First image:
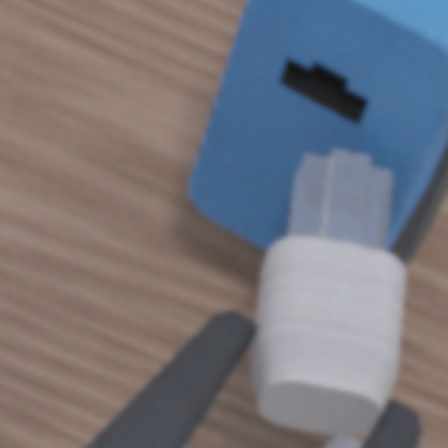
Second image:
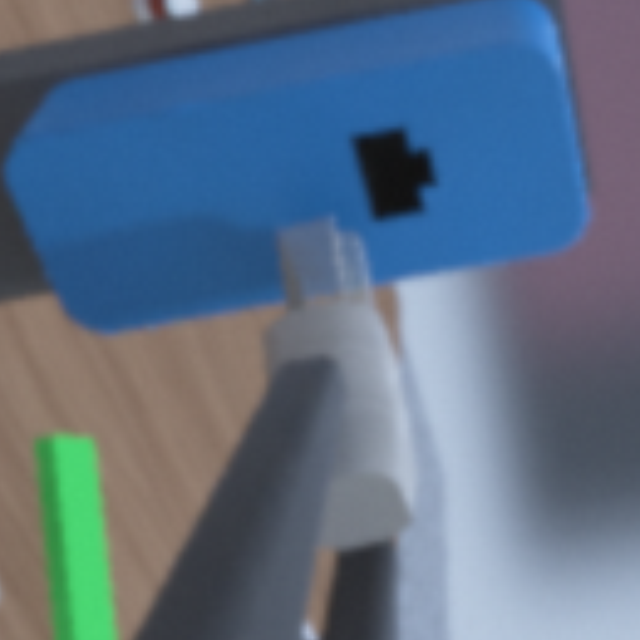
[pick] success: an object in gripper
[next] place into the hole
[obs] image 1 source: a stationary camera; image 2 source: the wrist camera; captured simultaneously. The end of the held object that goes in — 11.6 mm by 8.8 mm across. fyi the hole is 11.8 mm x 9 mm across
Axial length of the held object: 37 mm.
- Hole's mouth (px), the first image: [323, 91]
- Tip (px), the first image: [343, 174]
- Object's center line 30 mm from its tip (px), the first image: [323, 364]
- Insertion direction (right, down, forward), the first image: [0.56, -0.72, 0.41]
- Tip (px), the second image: [316, 252]
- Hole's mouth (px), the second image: [388, 175]
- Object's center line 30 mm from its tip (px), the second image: [346, 458]
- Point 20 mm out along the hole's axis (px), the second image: [381, 255]
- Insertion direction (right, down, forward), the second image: [-0.03, -0.51, 0.86]
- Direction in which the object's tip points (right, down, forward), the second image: [-0.19, -0.76, 0.62]
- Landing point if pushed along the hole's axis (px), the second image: [318, 239]
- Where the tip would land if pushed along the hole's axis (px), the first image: [354, 156]

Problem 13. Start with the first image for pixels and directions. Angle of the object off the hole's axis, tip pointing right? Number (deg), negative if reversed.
-20

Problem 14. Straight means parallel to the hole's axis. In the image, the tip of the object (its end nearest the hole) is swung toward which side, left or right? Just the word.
left

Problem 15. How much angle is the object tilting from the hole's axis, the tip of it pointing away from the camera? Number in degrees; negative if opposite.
8

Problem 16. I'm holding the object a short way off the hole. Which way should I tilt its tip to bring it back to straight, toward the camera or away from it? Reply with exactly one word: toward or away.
toward

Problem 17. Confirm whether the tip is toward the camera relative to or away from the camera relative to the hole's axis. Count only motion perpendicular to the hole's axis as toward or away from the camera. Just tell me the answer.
Away

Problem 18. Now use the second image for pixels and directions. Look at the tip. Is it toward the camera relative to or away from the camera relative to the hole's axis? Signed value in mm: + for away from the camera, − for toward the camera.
10.3
